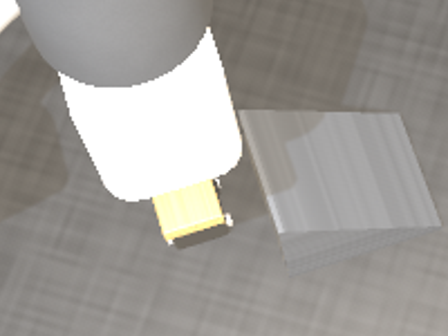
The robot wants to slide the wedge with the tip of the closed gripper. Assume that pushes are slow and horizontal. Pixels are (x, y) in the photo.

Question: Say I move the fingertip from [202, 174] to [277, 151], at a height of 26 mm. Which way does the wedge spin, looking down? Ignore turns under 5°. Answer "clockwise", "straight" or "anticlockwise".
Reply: clockwise
